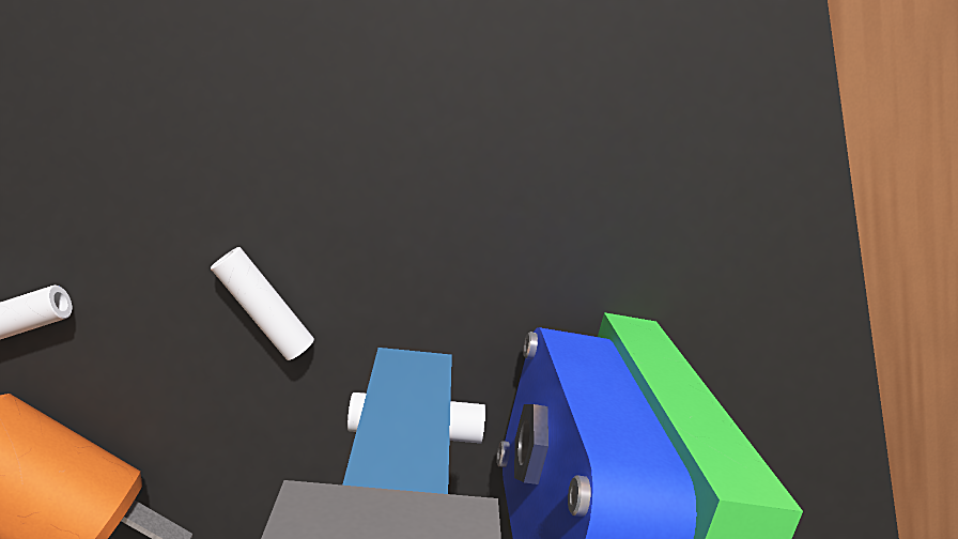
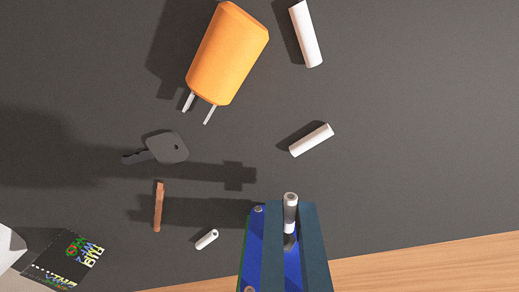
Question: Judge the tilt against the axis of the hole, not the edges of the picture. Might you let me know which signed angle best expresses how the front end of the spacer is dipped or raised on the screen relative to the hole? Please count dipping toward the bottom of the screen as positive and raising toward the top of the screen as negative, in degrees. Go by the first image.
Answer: -3°

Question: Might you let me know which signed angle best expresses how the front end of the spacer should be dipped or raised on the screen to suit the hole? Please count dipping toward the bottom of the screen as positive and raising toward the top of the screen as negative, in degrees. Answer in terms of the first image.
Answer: +3°

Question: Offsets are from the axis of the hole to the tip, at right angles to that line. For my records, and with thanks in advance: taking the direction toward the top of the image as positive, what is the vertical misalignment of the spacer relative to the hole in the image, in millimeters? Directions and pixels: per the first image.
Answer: +2.5 mm

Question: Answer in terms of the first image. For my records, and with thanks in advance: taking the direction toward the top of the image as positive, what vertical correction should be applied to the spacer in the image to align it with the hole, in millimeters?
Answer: -2.5 mm

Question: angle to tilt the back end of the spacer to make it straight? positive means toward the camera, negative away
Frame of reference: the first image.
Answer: +5°
